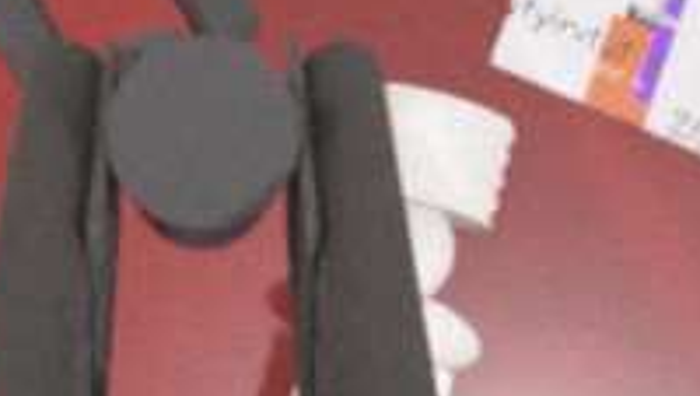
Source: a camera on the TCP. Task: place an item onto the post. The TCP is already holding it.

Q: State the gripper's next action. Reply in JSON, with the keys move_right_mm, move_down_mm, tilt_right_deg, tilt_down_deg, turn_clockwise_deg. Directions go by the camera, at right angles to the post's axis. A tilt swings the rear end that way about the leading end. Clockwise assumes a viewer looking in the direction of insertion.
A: {"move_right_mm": -4.9, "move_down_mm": -11.7, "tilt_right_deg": 0, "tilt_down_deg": 0, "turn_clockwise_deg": 0}
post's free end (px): (154, 62)
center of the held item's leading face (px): (202, 178)
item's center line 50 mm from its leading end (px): (202, 136)
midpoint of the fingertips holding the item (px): (202, 129)
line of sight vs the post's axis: 7 degrees
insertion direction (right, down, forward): [0.00, 0.14, 0.99]
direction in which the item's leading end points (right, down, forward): [0.00, 0.14, 0.99]
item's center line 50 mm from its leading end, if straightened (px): (202, 136)
